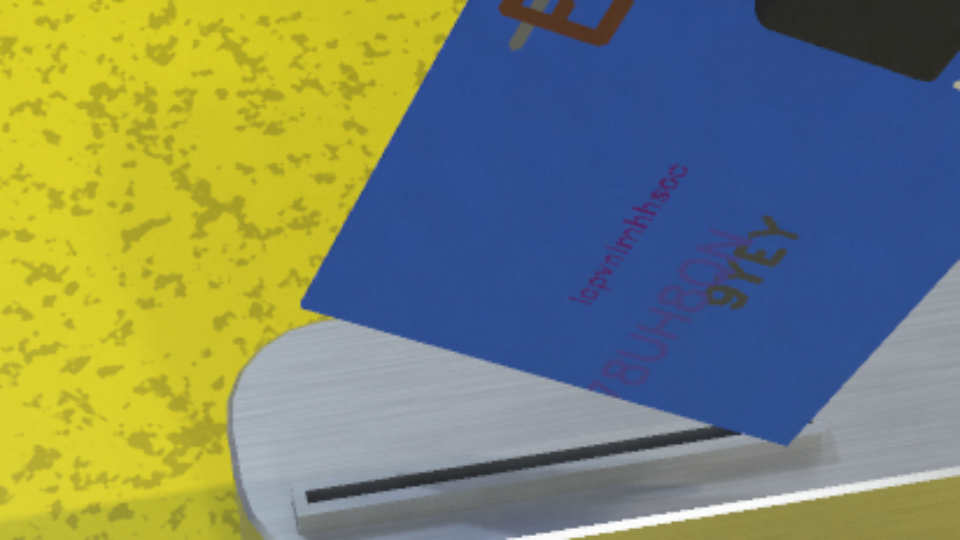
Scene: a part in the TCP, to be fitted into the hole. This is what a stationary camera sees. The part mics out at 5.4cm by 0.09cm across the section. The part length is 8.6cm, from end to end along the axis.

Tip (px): [550, 377]
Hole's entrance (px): [560, 456]
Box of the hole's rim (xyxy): [312, 412, 805, 502]
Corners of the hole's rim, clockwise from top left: [312, 489], [801, 412], [805, 424], [315, 502]
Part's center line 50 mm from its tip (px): [794, 44]
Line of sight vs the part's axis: 43.7°
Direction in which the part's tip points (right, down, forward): [-0.35, 0.47, 0.81]
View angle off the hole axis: 29.4°
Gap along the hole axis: 12.6 mm
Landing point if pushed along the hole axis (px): [543, 438]
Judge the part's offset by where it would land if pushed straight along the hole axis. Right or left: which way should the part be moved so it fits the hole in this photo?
right
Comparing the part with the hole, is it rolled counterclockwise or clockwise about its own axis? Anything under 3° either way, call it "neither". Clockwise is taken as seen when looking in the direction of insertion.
Clockwise
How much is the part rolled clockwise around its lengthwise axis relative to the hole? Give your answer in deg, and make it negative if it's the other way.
14.4
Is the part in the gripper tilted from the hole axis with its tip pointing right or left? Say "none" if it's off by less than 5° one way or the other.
Left
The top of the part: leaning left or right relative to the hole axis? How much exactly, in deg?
Right, 20.3°
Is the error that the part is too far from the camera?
Yes
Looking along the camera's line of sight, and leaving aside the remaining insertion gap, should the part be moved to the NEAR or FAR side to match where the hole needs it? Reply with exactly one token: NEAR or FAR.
NEAR
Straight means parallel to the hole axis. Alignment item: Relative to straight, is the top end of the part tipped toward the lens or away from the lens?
The top end is tipped 8.3° away from the lens.
